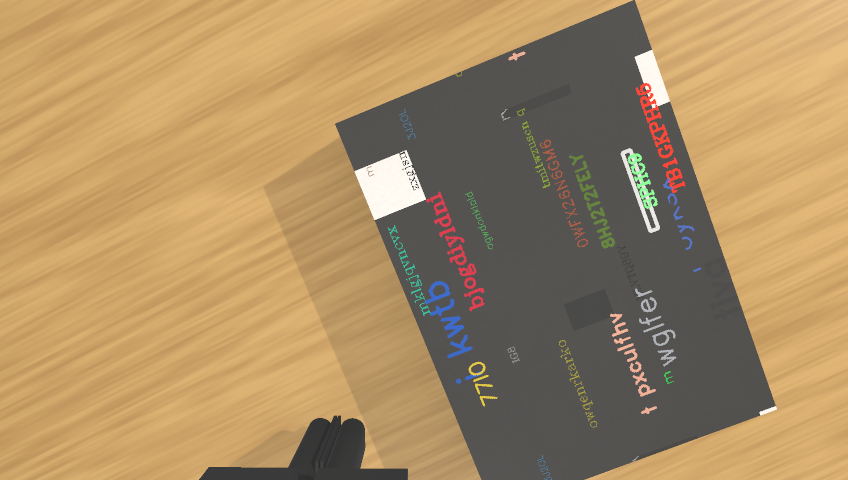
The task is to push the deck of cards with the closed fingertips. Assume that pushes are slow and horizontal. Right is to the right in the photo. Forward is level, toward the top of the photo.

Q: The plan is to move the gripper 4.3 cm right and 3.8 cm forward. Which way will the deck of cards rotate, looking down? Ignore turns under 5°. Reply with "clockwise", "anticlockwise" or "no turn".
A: no turn

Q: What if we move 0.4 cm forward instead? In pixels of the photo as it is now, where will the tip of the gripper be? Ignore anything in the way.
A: [337, 420]
